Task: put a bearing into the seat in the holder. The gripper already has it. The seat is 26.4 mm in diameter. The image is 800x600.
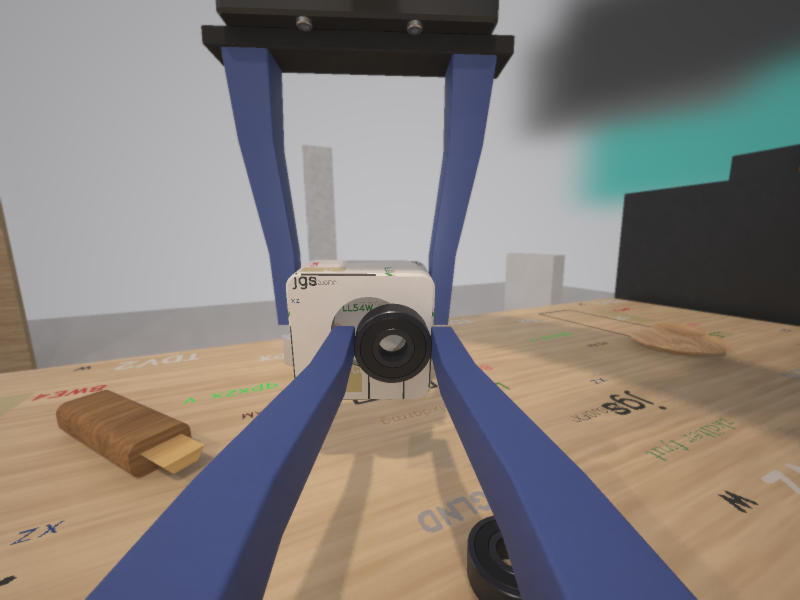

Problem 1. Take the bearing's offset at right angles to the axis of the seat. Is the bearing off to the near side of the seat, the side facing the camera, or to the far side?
far
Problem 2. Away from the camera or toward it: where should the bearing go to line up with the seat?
Toward it
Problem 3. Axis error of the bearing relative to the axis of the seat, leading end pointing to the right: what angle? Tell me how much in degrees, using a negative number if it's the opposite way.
-2
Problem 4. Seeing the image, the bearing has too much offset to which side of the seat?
The right
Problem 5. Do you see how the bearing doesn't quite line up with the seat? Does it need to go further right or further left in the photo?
It needs to go further left.
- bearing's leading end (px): [392, 338]
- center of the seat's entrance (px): [369, 333]
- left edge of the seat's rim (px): [330, 331]
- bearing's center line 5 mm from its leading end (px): [392, 344]
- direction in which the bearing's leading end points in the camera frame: [-0.06, -0.29, 0.95]
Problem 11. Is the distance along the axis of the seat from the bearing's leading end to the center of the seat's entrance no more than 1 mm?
yes
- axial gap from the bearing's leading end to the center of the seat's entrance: 1 mm
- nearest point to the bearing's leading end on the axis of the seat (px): [368, 334]
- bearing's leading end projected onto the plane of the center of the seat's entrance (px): [392, 338]
